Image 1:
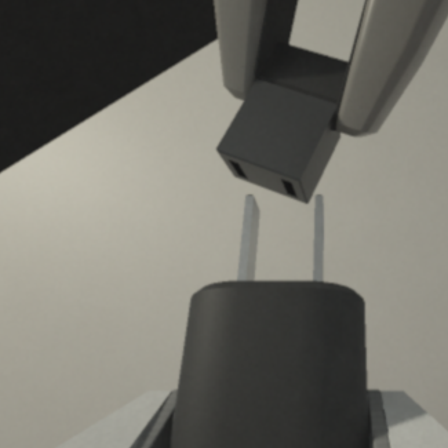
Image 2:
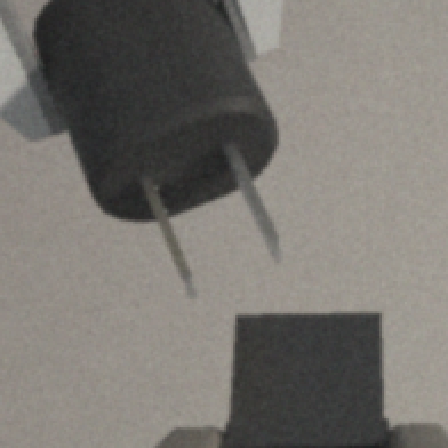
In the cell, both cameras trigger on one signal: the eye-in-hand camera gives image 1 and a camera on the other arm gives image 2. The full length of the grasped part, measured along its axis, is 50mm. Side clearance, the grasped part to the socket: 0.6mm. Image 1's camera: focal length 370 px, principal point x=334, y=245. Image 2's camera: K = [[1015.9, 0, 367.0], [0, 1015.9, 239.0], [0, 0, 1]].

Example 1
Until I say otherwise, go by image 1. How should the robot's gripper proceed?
Tilt the grasped part's rear end 20° to the left and 13° away from the viewer, pivoting on its tip. Roll it 3° anticlockwise, as seen from its rear end. Move the grasped part 6.2 mm to the left and 10.9 mm away from the viewer. Then guide it straight in.
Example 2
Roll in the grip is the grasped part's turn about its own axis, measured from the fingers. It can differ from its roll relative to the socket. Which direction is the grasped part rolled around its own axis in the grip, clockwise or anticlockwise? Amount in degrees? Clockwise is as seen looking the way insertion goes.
0°
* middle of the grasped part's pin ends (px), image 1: x=286, y=201
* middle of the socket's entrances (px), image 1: x=263, y=178
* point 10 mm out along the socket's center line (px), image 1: x=242, y=218
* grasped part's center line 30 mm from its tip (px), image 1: x=277, y=366
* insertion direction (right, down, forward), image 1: [0.40, -0.88, 0.25]
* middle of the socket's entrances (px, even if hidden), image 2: x=310, y=332
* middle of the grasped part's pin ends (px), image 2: x=235, y=270
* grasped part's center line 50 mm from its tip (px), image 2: x=123, y=19
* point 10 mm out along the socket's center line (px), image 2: x=311, y=272
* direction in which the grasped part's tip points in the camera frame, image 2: [0.42, 0.79, -0.46]
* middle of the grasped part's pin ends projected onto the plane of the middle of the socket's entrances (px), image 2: x=233, y=306
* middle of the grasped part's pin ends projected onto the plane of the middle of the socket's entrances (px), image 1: x=298, y=177
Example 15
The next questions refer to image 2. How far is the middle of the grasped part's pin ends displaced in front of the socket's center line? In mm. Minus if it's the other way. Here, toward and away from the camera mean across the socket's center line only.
6.5
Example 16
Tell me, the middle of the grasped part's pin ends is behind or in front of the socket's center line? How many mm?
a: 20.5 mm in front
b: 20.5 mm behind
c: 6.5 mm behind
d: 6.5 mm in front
d
